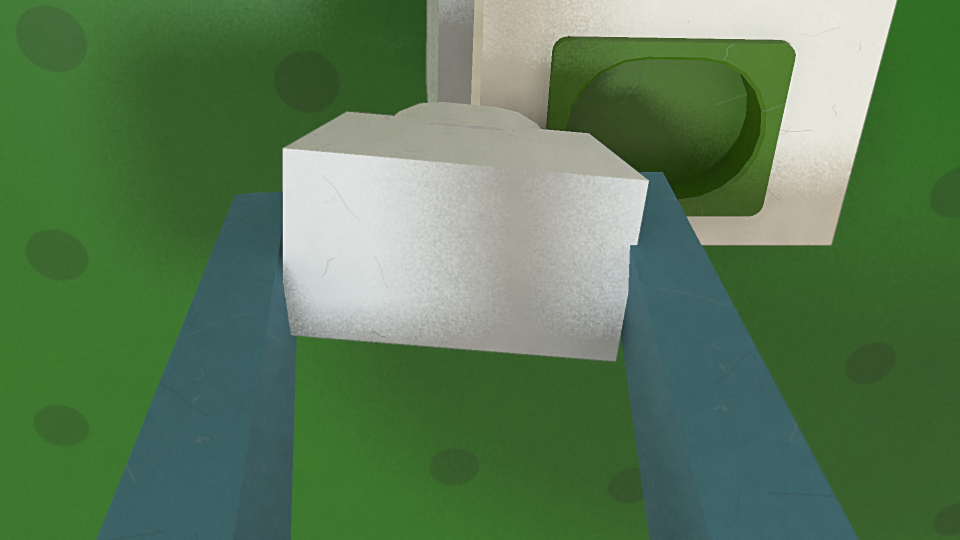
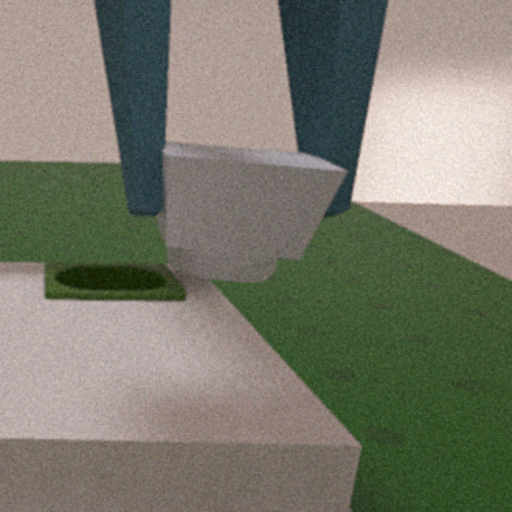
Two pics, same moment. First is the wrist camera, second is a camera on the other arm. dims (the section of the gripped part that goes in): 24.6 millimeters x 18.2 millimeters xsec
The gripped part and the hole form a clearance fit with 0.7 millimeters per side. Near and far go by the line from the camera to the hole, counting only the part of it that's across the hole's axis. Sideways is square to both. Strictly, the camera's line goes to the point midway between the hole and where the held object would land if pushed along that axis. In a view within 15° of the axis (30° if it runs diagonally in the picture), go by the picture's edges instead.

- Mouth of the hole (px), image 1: [664, 133]
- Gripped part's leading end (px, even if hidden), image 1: [463, 169]
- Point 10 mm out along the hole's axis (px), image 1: [684, 166]
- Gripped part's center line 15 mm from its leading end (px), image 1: [461, 215]
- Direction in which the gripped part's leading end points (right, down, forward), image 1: [0.00, -0.45, 0.89]
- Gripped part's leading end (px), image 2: [218, 267]
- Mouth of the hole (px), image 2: [110, 277]
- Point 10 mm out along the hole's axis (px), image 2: [112, 235]
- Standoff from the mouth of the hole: 0.0013 m
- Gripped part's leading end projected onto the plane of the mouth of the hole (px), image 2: [217, 272]
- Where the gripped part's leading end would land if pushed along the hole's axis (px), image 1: [463, 165]

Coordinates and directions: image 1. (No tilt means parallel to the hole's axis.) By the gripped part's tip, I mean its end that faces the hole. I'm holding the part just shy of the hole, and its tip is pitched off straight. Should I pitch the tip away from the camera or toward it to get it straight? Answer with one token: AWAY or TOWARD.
TOWARD

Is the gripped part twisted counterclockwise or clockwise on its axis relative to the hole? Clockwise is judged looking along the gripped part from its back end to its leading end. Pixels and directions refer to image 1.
Clockwise

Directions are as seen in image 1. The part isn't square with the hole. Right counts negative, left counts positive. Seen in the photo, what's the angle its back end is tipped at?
2°

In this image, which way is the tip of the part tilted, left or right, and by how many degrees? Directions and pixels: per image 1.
Right, 2 degrees

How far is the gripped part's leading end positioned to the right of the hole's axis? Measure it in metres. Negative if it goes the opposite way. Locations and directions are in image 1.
-0.0259

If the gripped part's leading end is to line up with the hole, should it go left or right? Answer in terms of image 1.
Right

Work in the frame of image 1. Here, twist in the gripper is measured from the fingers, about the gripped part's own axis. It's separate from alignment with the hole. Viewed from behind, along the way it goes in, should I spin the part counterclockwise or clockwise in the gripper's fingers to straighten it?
counterclockwise

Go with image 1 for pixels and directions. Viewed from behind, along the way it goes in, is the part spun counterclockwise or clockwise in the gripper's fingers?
clockwise

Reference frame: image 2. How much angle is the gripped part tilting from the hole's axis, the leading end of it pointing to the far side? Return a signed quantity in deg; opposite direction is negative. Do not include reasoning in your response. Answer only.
4

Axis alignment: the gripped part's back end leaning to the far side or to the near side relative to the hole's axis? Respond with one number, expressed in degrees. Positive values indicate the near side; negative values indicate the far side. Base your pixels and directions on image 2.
4

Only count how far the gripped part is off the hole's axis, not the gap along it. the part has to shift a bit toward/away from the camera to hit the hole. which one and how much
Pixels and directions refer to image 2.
toward, 10.2 mm

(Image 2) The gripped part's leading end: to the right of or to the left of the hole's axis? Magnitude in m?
0.0245 m right

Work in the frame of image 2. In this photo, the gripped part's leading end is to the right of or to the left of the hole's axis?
Right
